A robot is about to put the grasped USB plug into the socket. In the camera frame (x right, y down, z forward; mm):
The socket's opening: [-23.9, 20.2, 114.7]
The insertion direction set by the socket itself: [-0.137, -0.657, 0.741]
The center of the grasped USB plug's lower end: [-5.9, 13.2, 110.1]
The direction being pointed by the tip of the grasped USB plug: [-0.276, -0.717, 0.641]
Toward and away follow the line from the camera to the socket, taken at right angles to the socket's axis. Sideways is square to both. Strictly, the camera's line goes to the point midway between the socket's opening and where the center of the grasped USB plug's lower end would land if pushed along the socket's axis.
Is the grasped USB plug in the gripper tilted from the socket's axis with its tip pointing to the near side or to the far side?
near side
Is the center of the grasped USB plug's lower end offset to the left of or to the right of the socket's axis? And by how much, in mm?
17.5 mm right
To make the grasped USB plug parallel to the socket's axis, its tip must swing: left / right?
right
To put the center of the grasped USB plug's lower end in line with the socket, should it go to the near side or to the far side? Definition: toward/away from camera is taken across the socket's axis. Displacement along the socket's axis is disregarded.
far side
